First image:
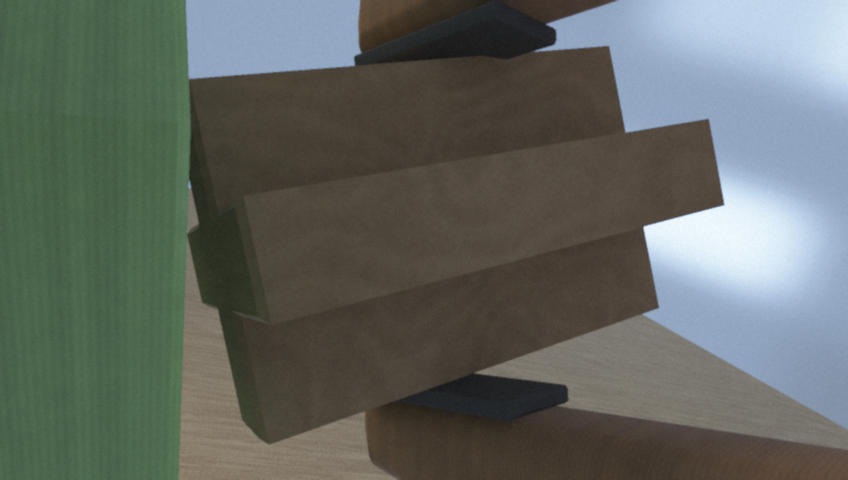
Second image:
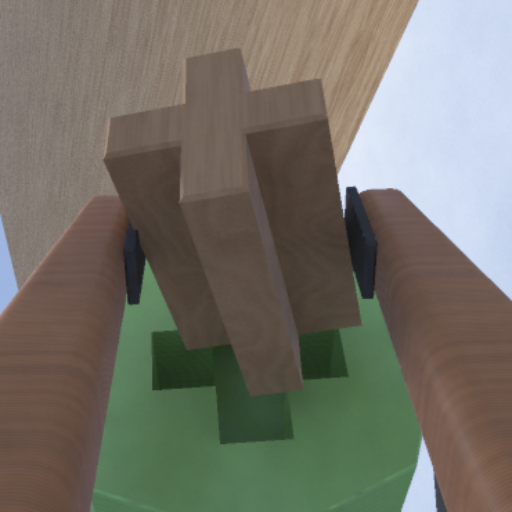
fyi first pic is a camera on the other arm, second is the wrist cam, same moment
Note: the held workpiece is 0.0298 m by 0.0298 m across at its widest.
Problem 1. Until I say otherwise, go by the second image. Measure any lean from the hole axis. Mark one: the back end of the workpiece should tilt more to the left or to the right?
right
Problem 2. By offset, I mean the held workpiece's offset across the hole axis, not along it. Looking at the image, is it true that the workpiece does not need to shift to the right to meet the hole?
Yes
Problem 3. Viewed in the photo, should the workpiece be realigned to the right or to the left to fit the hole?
Left
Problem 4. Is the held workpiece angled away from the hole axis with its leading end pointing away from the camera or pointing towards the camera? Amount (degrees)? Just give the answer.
Towards, 1°
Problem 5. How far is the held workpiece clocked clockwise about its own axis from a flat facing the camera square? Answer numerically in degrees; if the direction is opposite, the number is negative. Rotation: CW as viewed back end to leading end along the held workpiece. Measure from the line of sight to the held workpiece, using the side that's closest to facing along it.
+10
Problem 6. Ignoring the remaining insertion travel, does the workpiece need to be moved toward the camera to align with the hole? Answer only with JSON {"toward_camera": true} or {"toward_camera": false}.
{"toward_camera": true}
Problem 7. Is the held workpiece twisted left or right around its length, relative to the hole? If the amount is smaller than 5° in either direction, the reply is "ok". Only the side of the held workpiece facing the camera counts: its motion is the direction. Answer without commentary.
ok
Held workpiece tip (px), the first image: (214, 266)
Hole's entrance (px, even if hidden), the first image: (153, 211)
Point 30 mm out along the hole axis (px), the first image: (487, 217)
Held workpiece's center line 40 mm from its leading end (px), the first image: (572, 190)
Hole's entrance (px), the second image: (247, 353)
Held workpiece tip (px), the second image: (272, 319)
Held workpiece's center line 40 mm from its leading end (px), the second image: (221, 148)
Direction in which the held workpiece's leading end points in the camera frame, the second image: [0.22, 0.67, 0.70]
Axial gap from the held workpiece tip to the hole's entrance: 4.9 mm
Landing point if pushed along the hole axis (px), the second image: (271, 336)
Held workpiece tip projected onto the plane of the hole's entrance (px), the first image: (151, 267)
